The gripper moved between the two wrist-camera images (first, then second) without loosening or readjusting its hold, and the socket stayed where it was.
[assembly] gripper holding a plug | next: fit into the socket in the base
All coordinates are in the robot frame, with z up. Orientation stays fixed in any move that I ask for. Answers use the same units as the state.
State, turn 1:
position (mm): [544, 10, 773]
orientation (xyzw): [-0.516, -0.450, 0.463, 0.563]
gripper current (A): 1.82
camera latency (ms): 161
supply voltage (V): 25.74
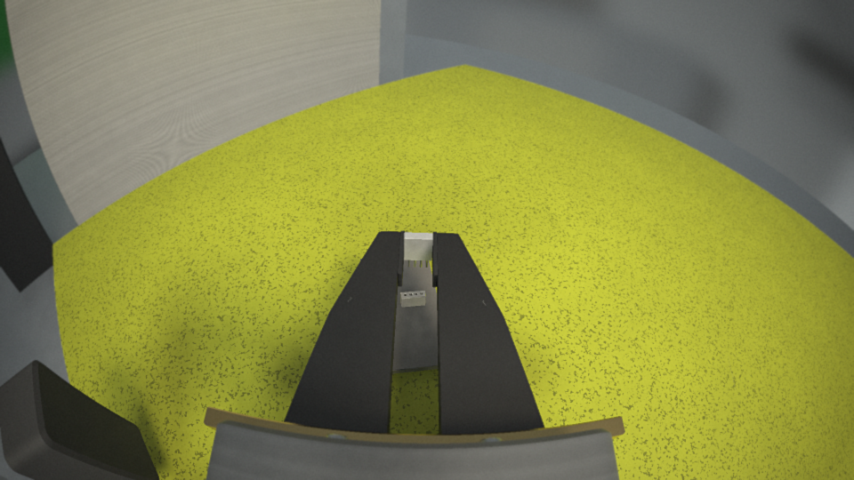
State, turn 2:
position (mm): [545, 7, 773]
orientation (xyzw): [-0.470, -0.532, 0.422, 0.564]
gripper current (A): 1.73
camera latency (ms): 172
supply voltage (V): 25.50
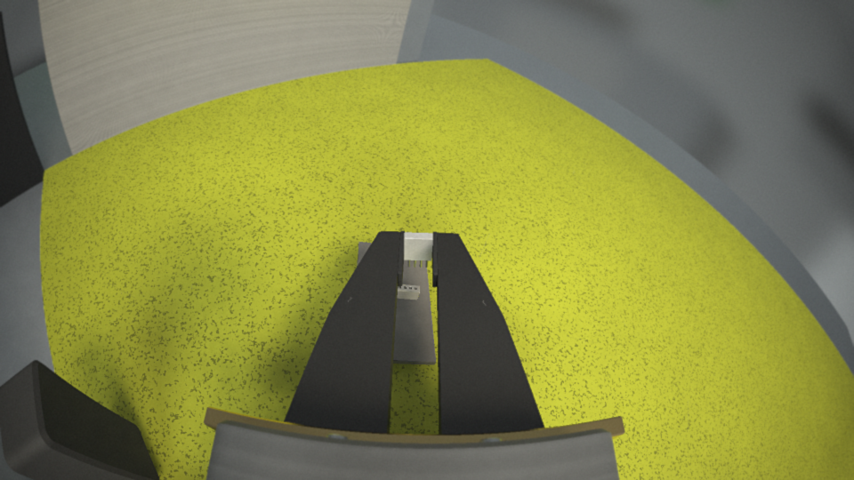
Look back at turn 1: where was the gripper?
[544, 10, 773]
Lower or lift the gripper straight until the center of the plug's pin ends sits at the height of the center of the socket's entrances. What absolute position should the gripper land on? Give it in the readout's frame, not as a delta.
[545, 7, 753]
